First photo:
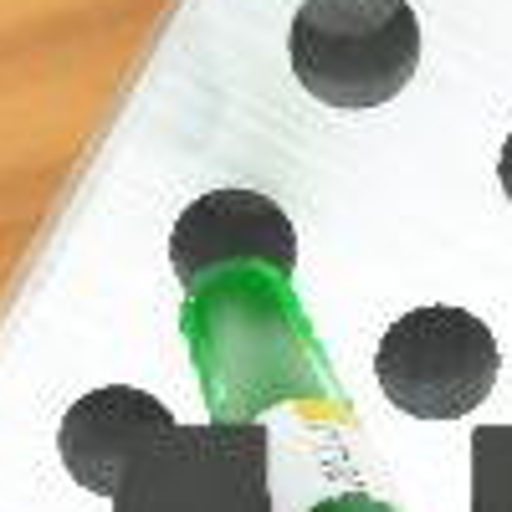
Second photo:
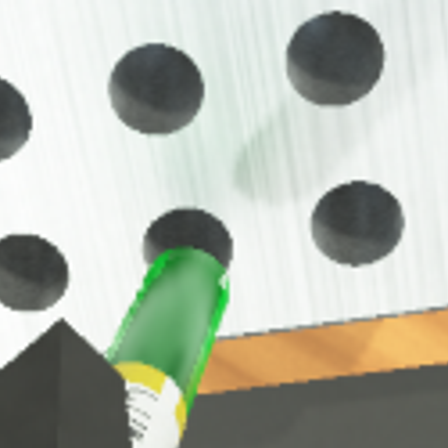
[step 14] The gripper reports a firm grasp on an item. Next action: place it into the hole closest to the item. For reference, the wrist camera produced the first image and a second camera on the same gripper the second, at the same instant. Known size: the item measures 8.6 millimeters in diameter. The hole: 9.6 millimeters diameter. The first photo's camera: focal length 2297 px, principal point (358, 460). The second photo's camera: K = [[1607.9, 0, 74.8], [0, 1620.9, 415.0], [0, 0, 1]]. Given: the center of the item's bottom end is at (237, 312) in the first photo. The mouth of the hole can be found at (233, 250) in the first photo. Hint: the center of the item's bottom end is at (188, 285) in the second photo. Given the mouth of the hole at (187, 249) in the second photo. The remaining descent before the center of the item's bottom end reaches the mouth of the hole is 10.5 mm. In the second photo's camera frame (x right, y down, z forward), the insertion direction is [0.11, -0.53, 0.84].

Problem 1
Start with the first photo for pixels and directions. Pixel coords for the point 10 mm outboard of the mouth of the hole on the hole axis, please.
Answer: (229, 292)
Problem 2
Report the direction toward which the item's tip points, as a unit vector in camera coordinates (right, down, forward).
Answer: [-0.18, -0.37, 0.91]
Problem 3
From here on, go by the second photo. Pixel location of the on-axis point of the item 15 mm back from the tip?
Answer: (163, 344)
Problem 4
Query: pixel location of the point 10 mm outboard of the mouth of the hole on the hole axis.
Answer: (182, 294)
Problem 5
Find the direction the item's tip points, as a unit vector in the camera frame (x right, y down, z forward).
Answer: [0.22, -0.42, 0.88]
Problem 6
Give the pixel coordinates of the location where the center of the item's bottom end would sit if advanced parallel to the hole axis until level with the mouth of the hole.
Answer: (193, 238)
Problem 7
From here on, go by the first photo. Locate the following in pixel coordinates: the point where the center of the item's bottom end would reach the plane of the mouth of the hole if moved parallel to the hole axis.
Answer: (241, 268)
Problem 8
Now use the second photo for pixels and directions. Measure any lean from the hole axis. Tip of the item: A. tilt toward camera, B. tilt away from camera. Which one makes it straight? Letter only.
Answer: A
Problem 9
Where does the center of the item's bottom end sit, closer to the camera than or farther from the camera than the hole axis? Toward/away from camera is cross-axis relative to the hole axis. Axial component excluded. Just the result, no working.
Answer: Closer
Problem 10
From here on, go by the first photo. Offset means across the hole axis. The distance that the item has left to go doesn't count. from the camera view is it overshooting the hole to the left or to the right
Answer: to the right
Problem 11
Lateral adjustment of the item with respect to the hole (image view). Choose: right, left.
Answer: Left
